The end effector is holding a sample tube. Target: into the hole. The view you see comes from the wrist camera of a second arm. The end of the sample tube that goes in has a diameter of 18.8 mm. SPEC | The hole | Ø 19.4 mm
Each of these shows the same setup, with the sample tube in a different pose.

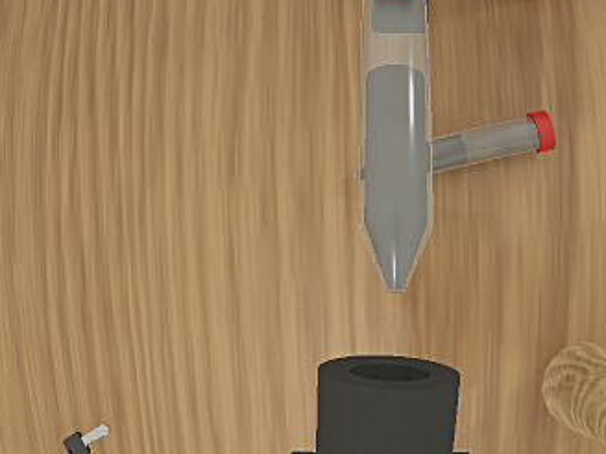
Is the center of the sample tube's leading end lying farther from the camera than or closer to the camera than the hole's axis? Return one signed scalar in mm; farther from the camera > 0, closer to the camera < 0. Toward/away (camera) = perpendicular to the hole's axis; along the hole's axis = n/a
6.6

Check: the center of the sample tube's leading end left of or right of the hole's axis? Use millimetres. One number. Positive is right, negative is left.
0.4

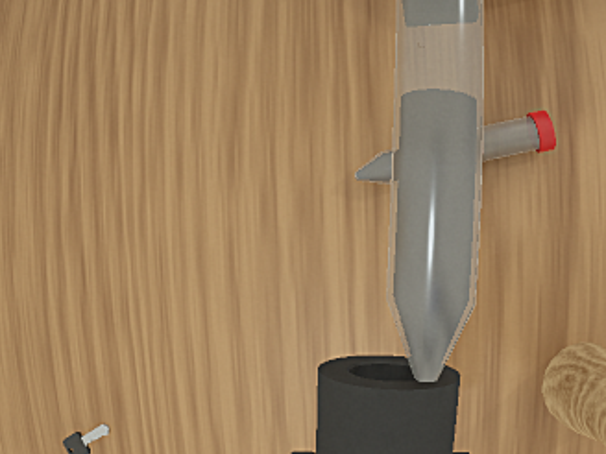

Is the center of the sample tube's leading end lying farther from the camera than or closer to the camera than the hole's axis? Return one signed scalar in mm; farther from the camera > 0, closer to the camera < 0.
-14.1

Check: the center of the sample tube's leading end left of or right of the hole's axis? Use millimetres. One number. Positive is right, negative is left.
8.4

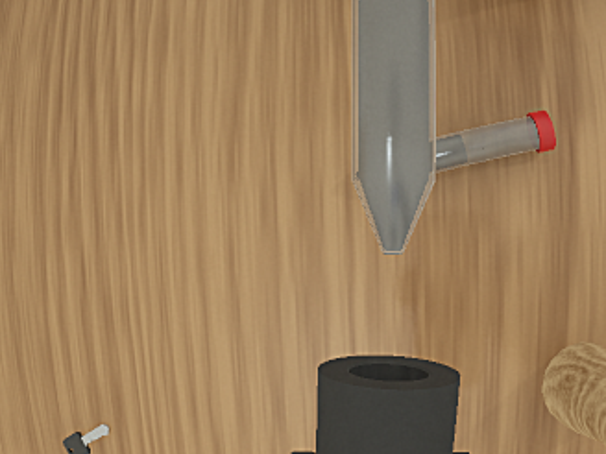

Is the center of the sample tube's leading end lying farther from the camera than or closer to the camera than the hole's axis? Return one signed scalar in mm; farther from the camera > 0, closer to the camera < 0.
-2.6

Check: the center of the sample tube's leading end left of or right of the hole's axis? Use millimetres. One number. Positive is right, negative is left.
-0.7

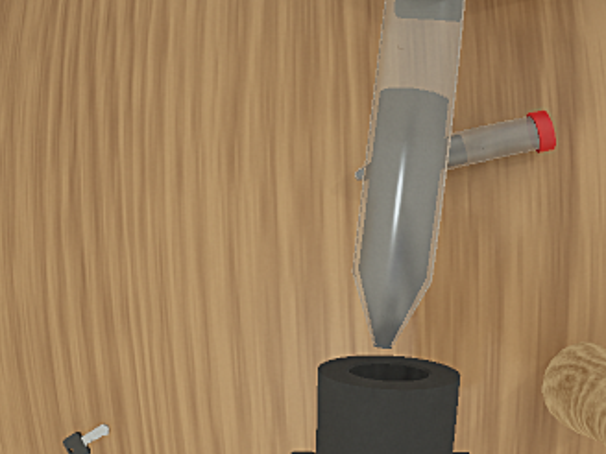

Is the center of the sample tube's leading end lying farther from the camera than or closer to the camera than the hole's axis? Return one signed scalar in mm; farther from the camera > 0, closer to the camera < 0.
0.2

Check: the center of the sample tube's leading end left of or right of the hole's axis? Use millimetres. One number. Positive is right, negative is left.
-1.9

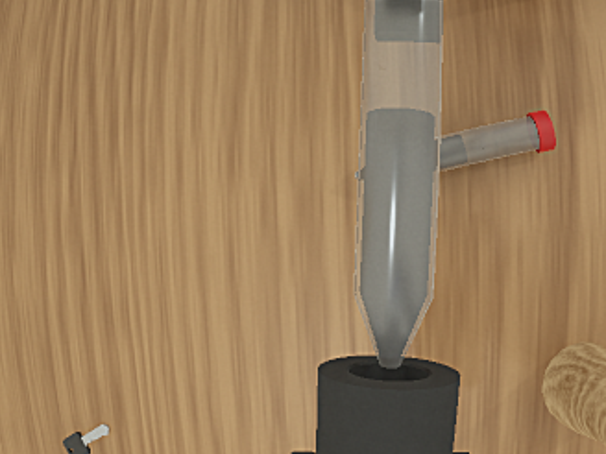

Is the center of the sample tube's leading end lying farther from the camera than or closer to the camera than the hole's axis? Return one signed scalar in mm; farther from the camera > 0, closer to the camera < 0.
0.0

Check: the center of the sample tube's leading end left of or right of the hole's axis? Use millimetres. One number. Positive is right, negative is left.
0.0

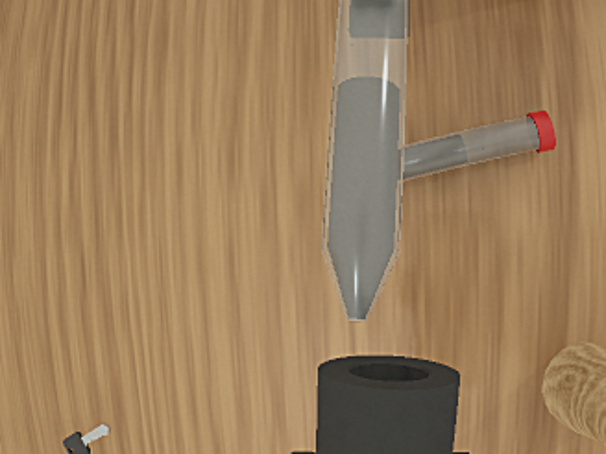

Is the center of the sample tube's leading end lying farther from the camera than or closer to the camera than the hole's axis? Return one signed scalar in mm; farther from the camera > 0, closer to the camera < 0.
-0.5

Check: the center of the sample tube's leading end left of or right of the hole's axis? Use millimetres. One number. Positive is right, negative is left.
-8.3
